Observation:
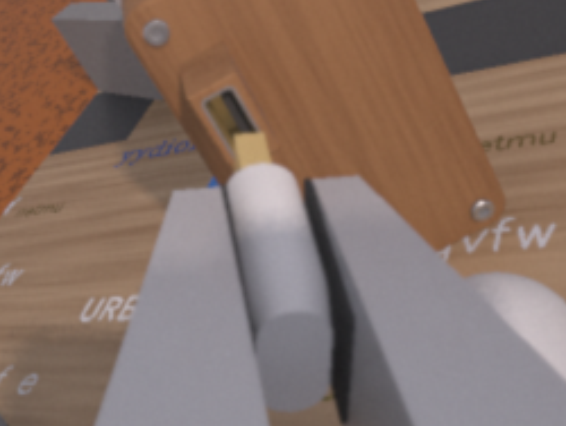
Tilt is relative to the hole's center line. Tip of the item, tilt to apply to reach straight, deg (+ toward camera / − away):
-6°
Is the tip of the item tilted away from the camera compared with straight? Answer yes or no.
no
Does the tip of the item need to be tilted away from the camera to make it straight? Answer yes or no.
yes
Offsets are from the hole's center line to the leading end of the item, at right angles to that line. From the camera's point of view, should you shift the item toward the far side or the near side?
The far side
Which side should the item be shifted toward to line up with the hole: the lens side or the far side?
the far side
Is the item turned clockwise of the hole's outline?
Yes.
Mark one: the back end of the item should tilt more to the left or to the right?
right
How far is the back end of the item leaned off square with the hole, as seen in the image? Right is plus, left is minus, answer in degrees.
-4°
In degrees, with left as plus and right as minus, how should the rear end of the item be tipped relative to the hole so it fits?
-4°
